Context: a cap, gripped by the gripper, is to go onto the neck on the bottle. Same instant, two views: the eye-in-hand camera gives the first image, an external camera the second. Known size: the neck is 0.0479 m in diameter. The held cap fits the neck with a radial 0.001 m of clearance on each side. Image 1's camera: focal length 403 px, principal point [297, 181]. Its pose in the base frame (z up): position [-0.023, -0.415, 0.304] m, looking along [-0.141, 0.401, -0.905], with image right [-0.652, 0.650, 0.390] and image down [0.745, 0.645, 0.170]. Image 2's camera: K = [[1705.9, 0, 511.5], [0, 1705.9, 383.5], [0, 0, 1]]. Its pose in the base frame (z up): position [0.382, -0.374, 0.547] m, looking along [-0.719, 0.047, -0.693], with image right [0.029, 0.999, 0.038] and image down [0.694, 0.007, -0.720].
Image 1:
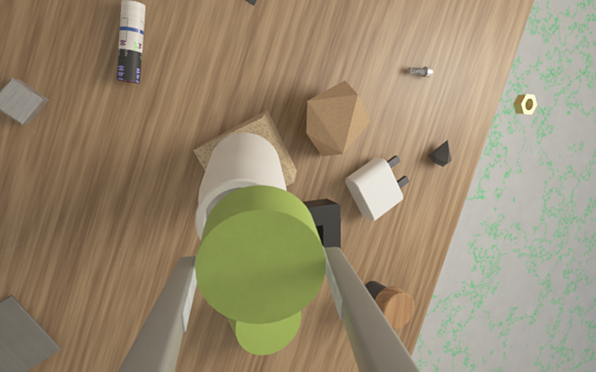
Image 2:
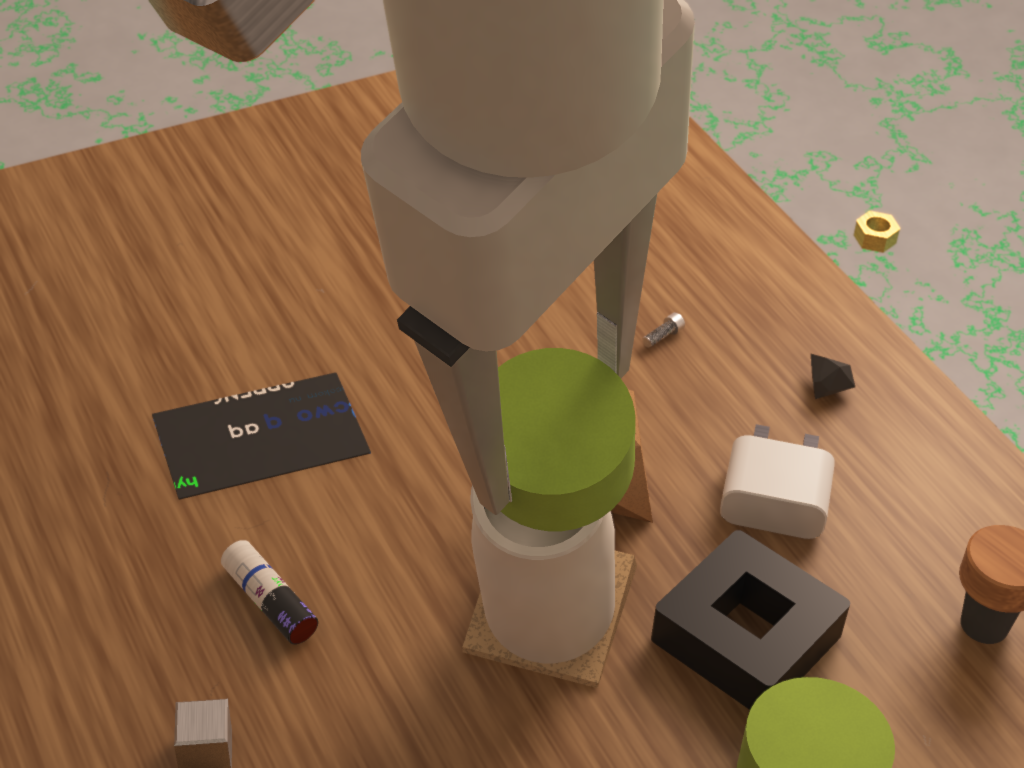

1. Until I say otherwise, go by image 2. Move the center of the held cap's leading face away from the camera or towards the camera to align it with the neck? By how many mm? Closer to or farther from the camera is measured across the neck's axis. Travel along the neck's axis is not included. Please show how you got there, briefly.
Image 2: leading end at [555, 459], neck at [538, 495]
Image 1: leading end at [260, 237], neck at [242, 223]
Let g be the gap along the axis, d the offset away from image 2's camera, and s the offset to the right in image 2
s ≈ 6.9 mm
In image 2 it looks 11.6 mm out along the axis: 0.42 g + 0.91 d - 0.01 s = 11.6
In image 1 it looks 6.5 mm out along the axis: 0.42 g - 0.7 d + 0.58 s = 6.5
Solving: g = 15.4 mm, d = 5.7 mm
So: towards, 5.7 mm

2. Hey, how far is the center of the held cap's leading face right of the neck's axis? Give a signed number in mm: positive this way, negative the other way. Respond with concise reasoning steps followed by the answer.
Leading end at [555, 459], neck at [538, 495]
Gap along the axis ≈ 15.5 mm
Pushed straight on, it lands at [557, 478]
Its miss has a component of 19.7 px right
Scale that way ≈ 2.87 px/mm
Offset = 19.7 / 2.87 = 6.9 mm
So: +6.9

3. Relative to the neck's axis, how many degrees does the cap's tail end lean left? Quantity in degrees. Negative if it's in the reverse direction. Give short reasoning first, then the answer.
Leading end at [555, 459]
20 mm back along its center line: [553, 432]
If it were straight, that would be at [553, 432]
The difference has a component of 0.0 px left
At about 3.02 px/mm, that's 0.0 / 3.02 = 0.0 mm
Its tail end leans asin(0.0 / 20) = 0° that way
So: 0
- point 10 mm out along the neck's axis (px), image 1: [241, 231]
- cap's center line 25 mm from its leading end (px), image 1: [261, 264]
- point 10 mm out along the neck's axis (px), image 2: [537, 482]
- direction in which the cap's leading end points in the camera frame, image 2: [0.06, 0.47, 0.88]
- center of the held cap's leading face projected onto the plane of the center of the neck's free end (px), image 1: [259, 223]
